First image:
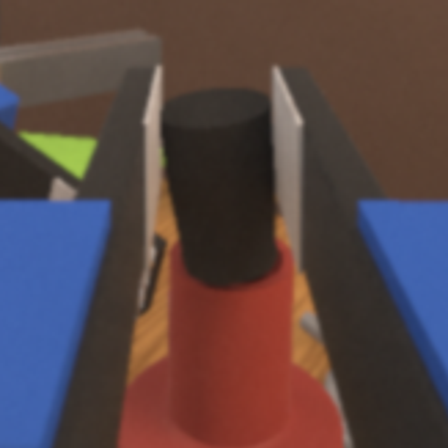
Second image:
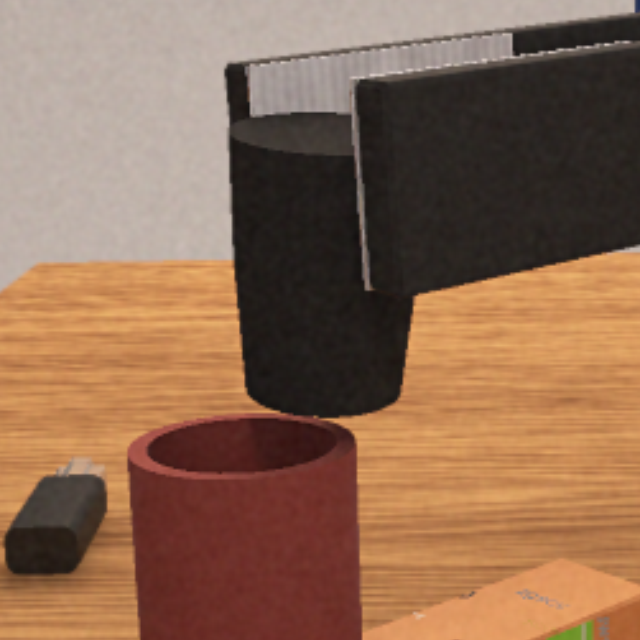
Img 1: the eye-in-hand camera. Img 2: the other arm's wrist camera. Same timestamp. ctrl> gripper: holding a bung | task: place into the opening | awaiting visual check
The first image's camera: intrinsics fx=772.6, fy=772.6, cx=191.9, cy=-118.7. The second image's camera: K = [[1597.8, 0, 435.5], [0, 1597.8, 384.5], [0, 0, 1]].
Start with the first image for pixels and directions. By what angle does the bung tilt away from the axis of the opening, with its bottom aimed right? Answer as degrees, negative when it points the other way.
7
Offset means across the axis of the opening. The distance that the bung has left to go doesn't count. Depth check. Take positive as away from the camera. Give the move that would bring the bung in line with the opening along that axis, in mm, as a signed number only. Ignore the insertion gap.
+11
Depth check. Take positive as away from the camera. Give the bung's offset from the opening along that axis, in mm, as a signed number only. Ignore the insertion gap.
-11
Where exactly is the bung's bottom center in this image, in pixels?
(230,258)
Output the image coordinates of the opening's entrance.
(231,255)
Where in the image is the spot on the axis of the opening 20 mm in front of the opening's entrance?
(232,162)
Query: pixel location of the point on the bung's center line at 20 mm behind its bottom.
(219,159)
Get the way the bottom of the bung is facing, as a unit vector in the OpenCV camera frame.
[0.11, 0.99, 0.04]
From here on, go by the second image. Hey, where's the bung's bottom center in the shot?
(323,388)
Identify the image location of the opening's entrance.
(242,444)
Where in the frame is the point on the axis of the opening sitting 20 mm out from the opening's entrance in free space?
(233,275)
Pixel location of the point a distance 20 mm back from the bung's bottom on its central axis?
(327,225)
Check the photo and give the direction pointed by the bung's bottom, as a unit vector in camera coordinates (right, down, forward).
[-0.05, 0.93, 0.35]
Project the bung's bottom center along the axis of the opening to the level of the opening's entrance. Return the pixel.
(325,430)
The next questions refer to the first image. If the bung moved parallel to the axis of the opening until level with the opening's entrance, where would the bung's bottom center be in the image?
(229,283)
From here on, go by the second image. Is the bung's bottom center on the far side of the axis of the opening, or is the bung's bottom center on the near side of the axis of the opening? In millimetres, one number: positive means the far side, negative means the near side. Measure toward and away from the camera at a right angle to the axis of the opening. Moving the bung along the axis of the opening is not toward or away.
4
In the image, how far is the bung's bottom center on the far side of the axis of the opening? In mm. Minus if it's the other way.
4
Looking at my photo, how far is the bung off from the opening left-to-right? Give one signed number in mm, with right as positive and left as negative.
+10 mm
